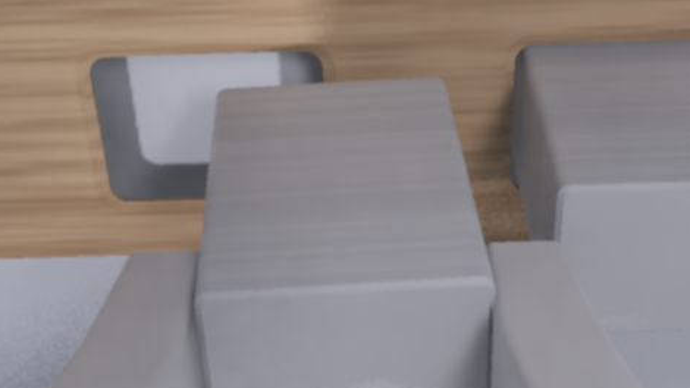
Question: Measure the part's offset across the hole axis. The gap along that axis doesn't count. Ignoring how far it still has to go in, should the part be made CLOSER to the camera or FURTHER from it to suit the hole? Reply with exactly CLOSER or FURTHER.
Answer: FURTHER
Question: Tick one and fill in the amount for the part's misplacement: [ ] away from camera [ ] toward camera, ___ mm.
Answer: Toward camera, 4.4 mm
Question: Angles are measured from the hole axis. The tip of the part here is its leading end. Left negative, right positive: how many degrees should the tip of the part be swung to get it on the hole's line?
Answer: 3°
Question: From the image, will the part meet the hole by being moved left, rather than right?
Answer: Yes
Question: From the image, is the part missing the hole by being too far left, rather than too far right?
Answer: No
